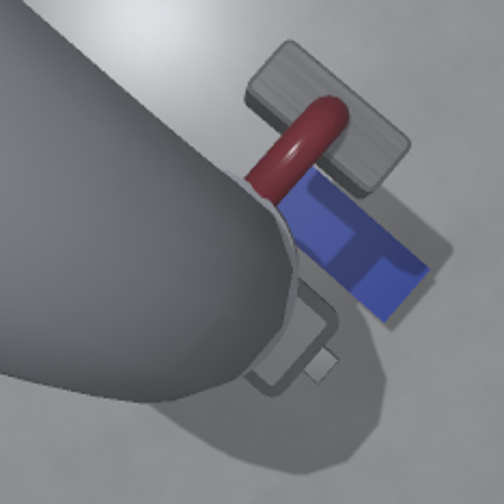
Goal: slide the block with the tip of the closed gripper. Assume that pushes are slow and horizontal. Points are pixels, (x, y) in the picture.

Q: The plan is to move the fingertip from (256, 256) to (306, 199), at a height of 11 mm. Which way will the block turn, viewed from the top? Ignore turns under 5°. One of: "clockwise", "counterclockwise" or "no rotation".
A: clockwise
